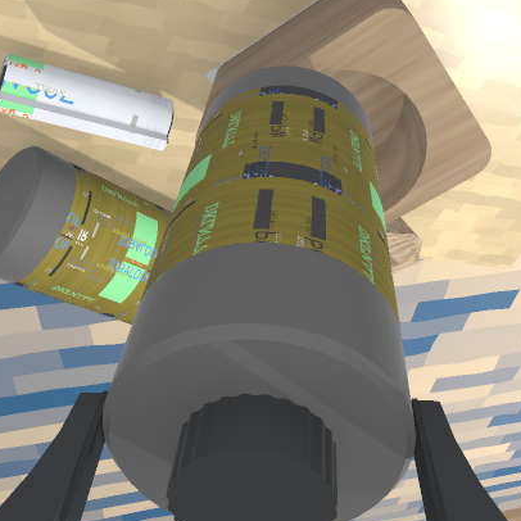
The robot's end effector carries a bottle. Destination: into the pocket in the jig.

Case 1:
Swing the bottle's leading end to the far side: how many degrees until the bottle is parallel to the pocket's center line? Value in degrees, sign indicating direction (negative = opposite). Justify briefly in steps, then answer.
If it were straight, the bottle would be seen about 25° from end-on
It's seen about 29° from end-on
Its tail end leans 29 - 25 = 4° to the far side, so its leading end points to the near side
Final answer: 4

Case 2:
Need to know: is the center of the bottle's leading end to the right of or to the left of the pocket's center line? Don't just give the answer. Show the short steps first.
Leading end at x=286, y=142, pocket at x=341, y=150
Gap along the axis ≈ 7.3 mm
Pushed straight in, it lands at x=287, y=135
Its miss has a component of 53.3 px left
Scale that way ≈ 2.52 px/mm
Offset = 53.3 / 2.52 = 21.2 mm
Final answer: Left

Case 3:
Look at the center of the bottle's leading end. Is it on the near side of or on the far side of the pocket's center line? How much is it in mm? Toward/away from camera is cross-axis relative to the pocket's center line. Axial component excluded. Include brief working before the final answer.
Leading end at x=286, y=142, pocket at x=341, y=150
Gap along the axis ≈ 7.3 mm
Pushed straight in, it lands at x=287, y=135
Its miss has a component of 19.9 px to the near side
Scale that way ≈ 2.28 px/mm
Offset = 19.9 / 2.28 = 8.7 mm
Final answer: Near side, 8.7 mm

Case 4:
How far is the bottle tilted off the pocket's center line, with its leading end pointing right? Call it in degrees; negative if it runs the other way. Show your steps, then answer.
Leading end at x=286, y=142
50 mm back along its center line: x=279, y=217
If it were straight, that would be at x=285, y=209
The difference has a component of 7.2 px left
At about 3.16 px/mm, that's 7.2 / 3.16 = 2.3 mm
Its tail end leans asin(2.3 / 50) = 3° that way, so its leading end points right
Final answer: 3
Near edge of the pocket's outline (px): x=337, y=70
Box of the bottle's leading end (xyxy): [208, 69, 366, 208]
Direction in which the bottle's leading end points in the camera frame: [0.04, -0.47, 0.88]
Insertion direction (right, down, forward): [0.00, -0.41, 0.91]
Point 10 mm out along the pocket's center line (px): x=343, y=161
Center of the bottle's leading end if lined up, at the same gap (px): x=343, y=158
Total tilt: 4°
